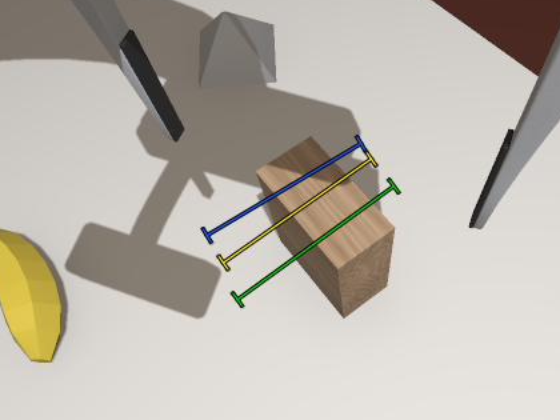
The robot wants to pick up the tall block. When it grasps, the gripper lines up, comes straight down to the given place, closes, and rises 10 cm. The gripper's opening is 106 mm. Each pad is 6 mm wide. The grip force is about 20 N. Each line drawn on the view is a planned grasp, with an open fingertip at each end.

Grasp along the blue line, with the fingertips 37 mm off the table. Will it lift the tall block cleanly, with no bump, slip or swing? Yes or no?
No
